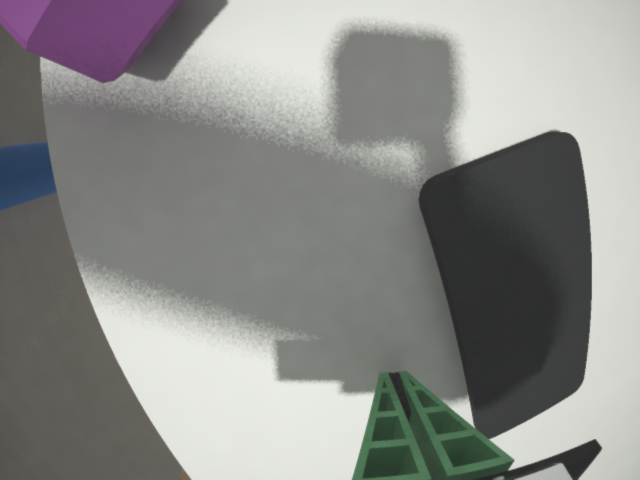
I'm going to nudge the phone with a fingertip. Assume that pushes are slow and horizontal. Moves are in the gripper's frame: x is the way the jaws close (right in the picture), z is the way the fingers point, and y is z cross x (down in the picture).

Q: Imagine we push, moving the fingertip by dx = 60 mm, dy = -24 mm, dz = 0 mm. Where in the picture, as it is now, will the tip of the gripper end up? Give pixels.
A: (519, 325)

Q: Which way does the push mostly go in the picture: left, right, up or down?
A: right

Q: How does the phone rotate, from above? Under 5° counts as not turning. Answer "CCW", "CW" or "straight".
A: straight
